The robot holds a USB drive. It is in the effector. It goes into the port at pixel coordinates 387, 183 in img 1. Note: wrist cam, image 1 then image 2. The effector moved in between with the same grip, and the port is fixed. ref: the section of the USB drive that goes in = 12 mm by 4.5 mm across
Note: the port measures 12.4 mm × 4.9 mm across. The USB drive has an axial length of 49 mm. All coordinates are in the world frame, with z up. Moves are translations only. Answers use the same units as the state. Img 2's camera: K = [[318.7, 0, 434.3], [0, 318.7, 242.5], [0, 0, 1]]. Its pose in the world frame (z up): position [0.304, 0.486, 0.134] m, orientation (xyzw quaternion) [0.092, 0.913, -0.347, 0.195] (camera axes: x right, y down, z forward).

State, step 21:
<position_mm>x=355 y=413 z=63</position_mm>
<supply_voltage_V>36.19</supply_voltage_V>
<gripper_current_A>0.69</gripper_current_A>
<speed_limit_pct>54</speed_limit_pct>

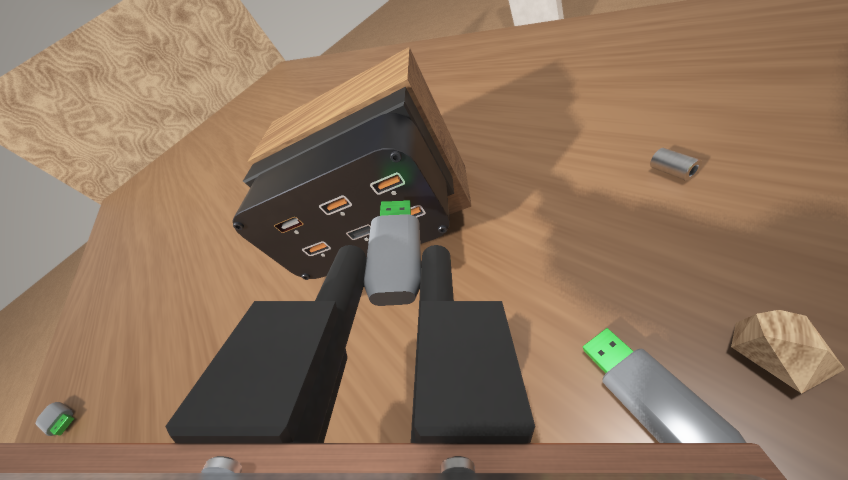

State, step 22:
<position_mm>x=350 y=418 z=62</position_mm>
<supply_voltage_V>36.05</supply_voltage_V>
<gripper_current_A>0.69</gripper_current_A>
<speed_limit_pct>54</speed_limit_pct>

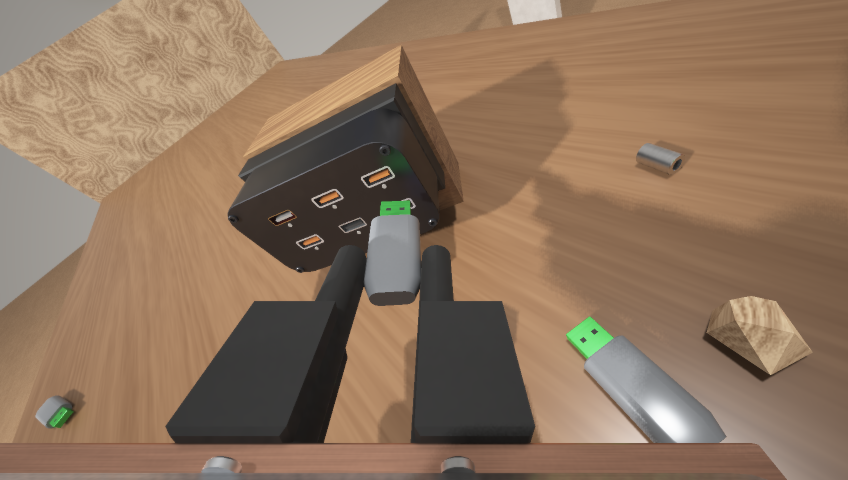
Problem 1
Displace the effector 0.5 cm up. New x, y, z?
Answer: x=350 y=418 z=67
